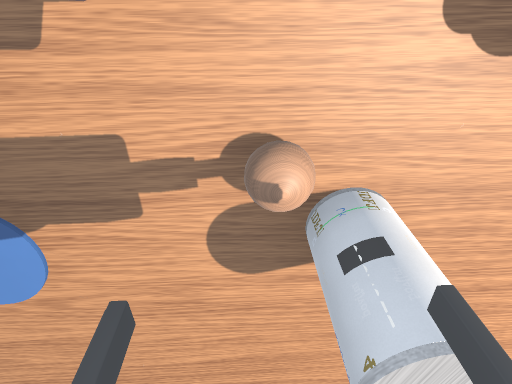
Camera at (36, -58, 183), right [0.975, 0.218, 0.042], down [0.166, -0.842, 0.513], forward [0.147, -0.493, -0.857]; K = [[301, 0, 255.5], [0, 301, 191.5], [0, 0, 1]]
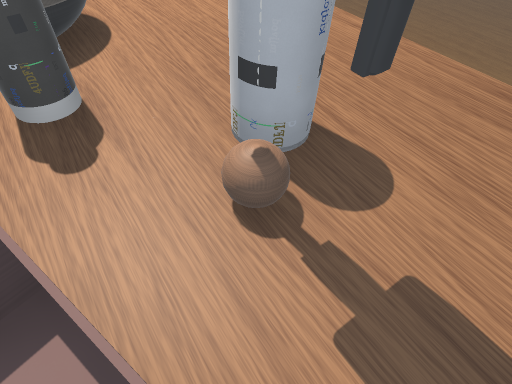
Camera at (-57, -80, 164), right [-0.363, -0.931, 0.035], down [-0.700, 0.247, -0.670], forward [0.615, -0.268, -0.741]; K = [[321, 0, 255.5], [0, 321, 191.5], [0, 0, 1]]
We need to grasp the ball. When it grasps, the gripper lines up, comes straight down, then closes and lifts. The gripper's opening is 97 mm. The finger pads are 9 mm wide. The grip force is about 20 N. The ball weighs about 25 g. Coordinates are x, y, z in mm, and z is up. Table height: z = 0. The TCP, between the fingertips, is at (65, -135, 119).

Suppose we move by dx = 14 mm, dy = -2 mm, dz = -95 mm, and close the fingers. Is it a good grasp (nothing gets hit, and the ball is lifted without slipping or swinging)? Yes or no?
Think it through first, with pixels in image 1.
Open fingertips: (206, 181) and (366, 175)
Their height above the table: 24 mm
Way in: clear.
The fingers overlap it by 19 mm from their tips.
Width at the pads: 42 mm
Once gripped, the pads press on it about 10° from head-on.
Weight: about 25 g
Center of mass: (279, 176), 0 mm horizontally from the middle of where it's gripped
The pads can hold that.
Answer: Yes
